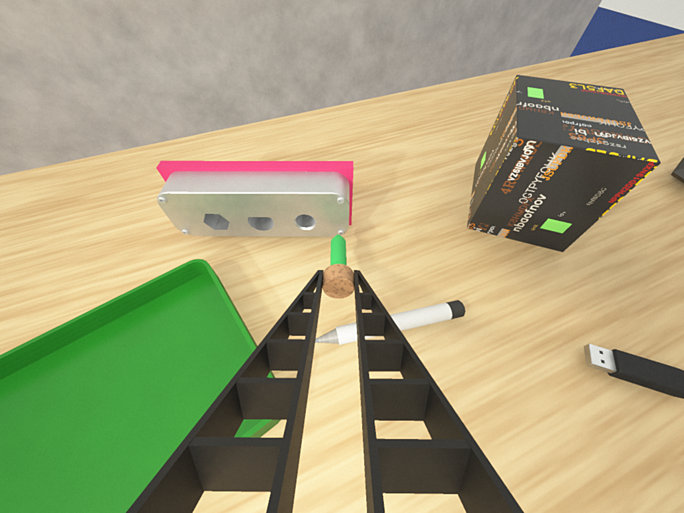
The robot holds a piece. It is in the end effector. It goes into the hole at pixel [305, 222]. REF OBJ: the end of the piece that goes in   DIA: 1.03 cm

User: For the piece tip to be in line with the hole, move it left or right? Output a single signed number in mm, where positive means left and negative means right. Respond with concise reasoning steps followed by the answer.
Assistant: Tip at [338, 236], hole at [305, 222]
Gap along the axis ≈ 6.5 mm
Pushed straight in, it lands at [338, 229]
Its miss has a component of 33.7 px right
Scale that way ≈ 1.44 px/mm
Offset = 33.7 / 1.44 = 23.4 mm
=> 23.4
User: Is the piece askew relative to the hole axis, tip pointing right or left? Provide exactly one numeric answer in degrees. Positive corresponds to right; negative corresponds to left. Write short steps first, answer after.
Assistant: Tip at [338, 236]
30 mm back along its center line: [338, 267]
If it were straight, that would be at [337, 273]
The difference has a component of 0.0 px left
At about 1.61 px/mm, that's 0.0 / 1.61 = 0.0 mm
Its tail end leans asin(0.0 / 30) = 0° that way
=> 0
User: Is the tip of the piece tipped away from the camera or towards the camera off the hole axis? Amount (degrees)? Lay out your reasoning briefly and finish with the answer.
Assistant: If it were straight, the piece would be seen about 50° from end-on
It's seen about 38° from end-on
Its tail end leans 50 - 38 = 12° towards the camera, so its tip points away from the camera
=> 12 degrees away
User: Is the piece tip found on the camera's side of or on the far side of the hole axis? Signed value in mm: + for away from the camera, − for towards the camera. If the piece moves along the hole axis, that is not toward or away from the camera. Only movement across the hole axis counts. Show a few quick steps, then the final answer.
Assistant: Tip at [338, 236], hole at [305, 222]
Gap along the axis ≈ 6.5 mm
Pushed straight in, it lands at [338, 229]
Its miss has a component of 4.6 px away from the camera
Scale that way ≈ 0.96 px/mm
Offset = 4.6 / 0.96 = 4.8 mm
=> 4.8
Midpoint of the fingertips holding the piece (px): [338, 273]
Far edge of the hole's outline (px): [305, 228]
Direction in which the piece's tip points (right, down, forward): [-0.01, -0.67, 0.74]
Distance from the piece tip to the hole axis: 23.9 mm
